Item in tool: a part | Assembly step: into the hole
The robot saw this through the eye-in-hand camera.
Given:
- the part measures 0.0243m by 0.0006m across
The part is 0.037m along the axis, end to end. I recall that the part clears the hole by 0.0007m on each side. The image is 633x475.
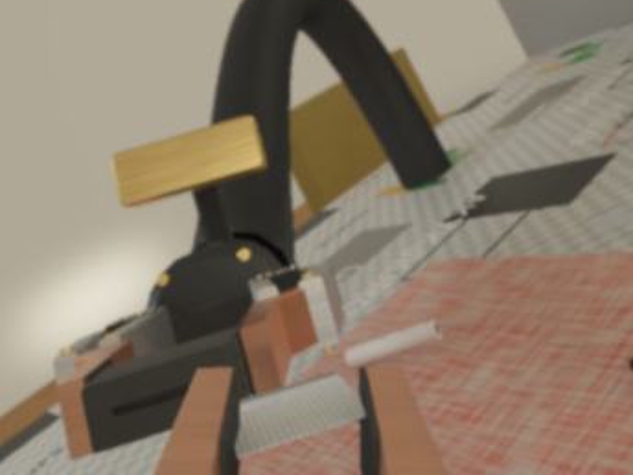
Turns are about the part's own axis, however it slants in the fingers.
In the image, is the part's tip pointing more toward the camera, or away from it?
Away

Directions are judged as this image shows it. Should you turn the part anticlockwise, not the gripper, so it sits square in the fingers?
No
